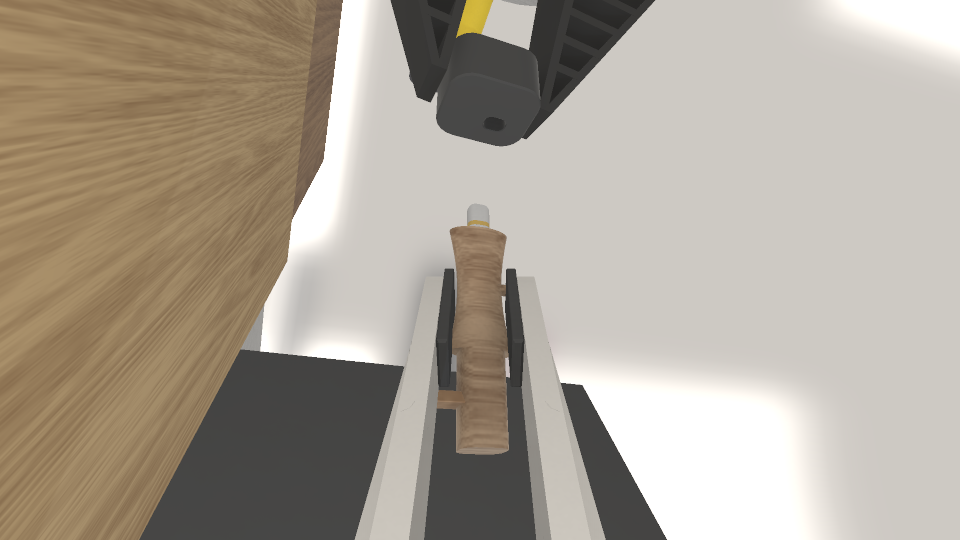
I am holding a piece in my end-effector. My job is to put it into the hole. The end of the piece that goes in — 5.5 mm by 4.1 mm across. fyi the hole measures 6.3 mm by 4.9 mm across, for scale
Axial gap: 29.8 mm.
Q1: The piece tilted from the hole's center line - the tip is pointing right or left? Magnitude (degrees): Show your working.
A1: Tip at (478, 208)
50 mm back along its center line: (481, 405)
If it were straight, that would be at (477, 404)
The difference has a component of 3.8 px right
At about 4.77 px/mm, that's 3.8 / 4.77 = 0.8 mm
Its tail end leans asin(0.8 / 50) = 1° that way, so its tip points left
So: Left, 1 degree
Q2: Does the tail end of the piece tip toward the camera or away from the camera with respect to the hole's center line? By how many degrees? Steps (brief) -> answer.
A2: Tip at (478, 208)
50 mm back along its center line: (481, 405)
If it were straight, that would be at (477, 404)
The difference has a component of 0.4 px away from the camera
At about 1.14 px/mm, that's 0.4 / 1.14 = 0.4 mm
Its tail end leans asin(0.4 / 50) = 0° that way
So: 0 degrees
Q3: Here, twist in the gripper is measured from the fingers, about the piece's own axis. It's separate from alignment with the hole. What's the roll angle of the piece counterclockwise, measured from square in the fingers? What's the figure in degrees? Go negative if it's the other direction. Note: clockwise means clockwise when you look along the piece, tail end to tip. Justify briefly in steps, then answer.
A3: Across its tip, its midline runs from (469, 206) to (486, 209)
Square in the fingers, that would run from (468, 208) to (487, 207)
So it's rolled about 18° clockwise
So: -18
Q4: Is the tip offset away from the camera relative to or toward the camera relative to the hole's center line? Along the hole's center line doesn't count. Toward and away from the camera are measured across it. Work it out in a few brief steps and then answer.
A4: Tip at (478, 208), hole at (494, 124)
Gap along the axis ≈ 29.8 mm
Pushed straight in, it lands at (478, 121)
Its miss has a component of 3.4 px toward the camera
Scale that way ≈ 2.54 px/mm
Offset = 3.4 / 2.54 = 1.3 mm
So: Toward
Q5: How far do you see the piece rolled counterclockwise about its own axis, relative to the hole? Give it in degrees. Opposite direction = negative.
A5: 3
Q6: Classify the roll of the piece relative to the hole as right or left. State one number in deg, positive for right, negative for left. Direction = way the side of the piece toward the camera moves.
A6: -3
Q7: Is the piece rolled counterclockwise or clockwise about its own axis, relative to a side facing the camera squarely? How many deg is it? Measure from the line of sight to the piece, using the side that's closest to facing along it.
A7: Clockwise, 18 degrees
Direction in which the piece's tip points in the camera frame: [-0.02, -0.88, 0.47]
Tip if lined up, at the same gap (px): (495, 210)
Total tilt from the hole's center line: 1 degree
